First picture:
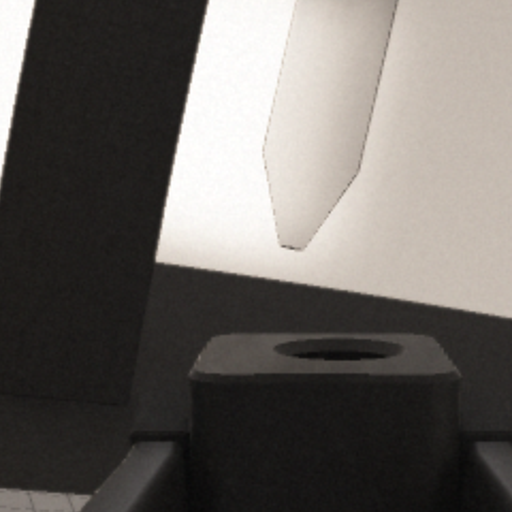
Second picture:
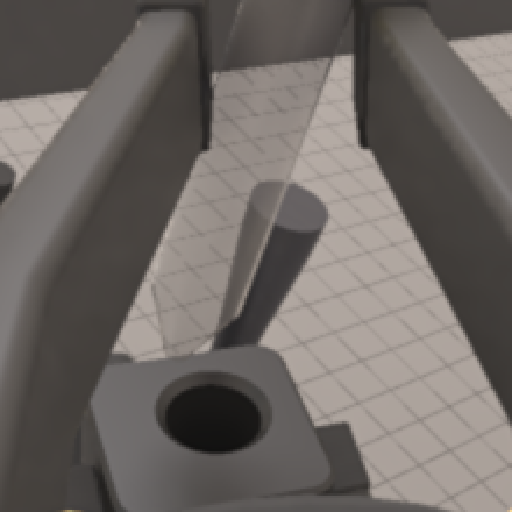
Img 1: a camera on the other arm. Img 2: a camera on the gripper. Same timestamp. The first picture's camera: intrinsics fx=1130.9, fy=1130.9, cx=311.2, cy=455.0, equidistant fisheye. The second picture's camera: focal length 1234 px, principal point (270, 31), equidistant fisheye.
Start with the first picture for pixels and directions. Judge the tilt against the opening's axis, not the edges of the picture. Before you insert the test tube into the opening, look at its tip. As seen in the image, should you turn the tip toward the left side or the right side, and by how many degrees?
The right side, 12 degrees
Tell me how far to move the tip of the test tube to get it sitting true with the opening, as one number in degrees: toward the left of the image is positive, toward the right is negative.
-12°
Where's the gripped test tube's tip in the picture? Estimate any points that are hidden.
(291, 248)
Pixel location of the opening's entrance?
(340, 348)
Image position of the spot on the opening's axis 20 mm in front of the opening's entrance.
(340, 225)
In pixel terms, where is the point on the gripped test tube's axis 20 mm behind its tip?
(318, 126)
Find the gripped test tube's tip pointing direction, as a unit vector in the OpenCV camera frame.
[-0.22, 0.94, 0.27]
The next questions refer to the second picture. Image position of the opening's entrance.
(213, 411)
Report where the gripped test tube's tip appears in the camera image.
(175, 354)
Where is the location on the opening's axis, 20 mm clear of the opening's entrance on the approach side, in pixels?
(219, 333)
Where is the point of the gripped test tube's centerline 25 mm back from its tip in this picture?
(213, 245)
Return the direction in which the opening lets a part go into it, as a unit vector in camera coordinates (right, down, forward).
[-0.08, 0.88, 0.47]
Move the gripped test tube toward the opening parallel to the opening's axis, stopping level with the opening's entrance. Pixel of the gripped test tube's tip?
(172, 417)
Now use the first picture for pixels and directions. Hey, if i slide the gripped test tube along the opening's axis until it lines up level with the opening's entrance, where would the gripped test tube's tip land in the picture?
(291, 348)
